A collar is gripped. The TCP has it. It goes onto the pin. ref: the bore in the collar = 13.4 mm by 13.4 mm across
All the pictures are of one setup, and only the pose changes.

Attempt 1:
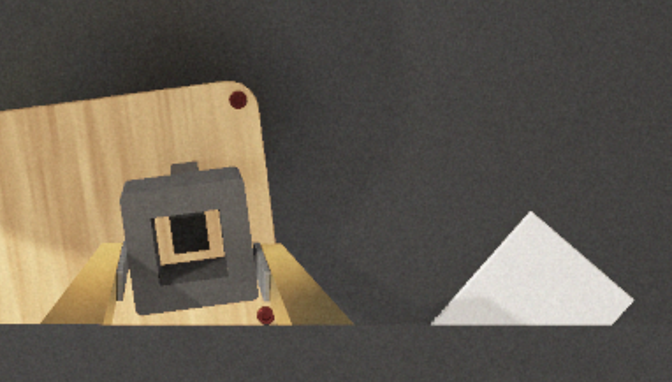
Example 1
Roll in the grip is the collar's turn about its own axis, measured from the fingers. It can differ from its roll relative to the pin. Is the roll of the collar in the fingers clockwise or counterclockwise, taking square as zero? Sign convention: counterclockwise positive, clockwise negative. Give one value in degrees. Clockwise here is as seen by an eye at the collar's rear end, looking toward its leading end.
+8
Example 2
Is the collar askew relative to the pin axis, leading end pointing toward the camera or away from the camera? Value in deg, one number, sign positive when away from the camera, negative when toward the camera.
0
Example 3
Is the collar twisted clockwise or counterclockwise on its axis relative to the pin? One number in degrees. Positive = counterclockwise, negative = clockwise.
0
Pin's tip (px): [189, 234]
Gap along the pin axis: 1 mm

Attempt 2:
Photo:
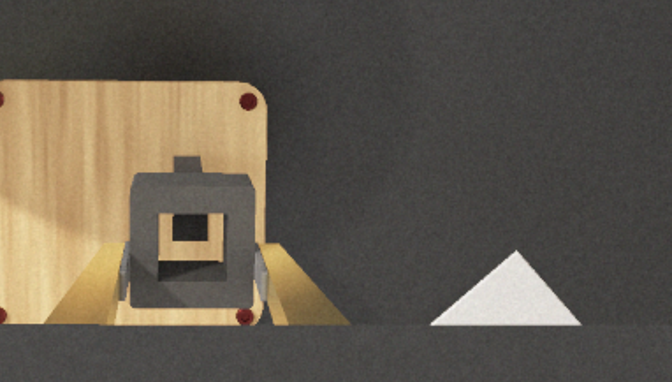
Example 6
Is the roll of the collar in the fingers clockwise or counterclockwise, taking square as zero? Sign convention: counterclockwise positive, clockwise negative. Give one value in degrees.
0
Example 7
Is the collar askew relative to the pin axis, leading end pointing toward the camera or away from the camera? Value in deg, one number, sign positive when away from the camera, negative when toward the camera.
0
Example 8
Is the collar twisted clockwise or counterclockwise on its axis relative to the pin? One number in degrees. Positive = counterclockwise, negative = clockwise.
0
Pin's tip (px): [190, 224]
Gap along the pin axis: 4 mm

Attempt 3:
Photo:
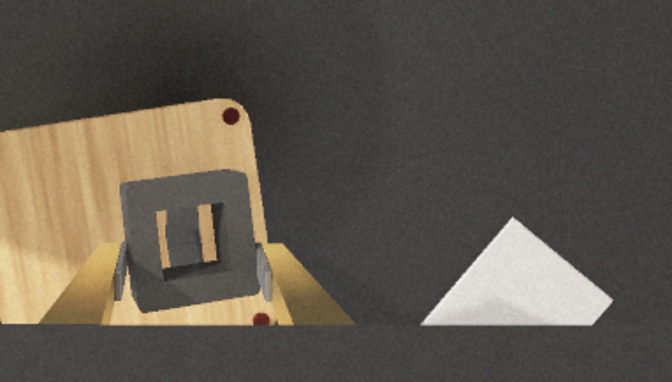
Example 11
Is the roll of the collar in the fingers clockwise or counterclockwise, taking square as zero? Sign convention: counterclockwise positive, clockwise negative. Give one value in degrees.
+7
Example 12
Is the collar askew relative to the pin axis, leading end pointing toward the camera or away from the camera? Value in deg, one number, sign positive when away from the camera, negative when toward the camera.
+8
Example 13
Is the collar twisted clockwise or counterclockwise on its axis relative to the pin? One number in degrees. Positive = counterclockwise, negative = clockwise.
-3
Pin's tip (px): [184, 249]
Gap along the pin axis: 11 mm

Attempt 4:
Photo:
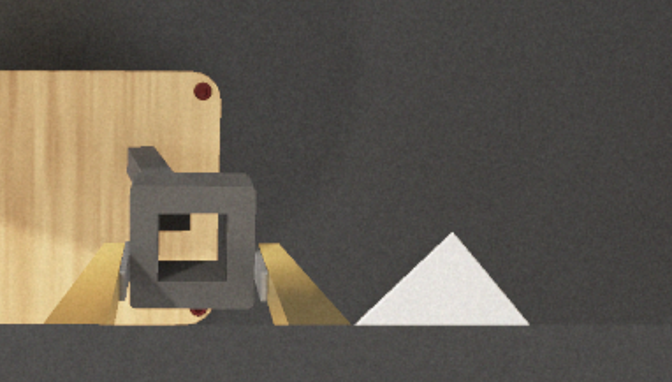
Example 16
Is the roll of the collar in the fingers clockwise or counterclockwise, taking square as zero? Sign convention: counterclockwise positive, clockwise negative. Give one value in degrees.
0
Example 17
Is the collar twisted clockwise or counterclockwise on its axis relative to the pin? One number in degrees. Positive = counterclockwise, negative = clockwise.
+1
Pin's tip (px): [173, 213]
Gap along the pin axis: 2 mm

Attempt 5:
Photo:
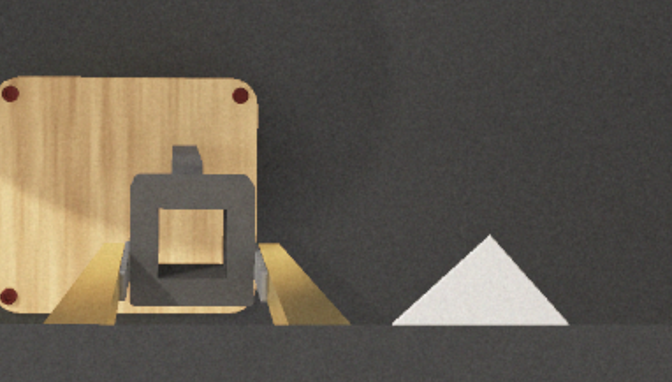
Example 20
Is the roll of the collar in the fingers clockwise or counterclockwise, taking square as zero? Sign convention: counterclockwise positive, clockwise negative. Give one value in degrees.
0
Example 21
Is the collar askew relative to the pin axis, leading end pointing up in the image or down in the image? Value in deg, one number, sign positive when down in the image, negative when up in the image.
0
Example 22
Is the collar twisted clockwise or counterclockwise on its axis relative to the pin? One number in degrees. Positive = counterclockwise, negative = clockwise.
0
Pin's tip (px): [187, 180]
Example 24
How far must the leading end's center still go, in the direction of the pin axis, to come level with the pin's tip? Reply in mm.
Unclear from nearly end-on: about 13 to 34 mm. A look from the side would settle it.
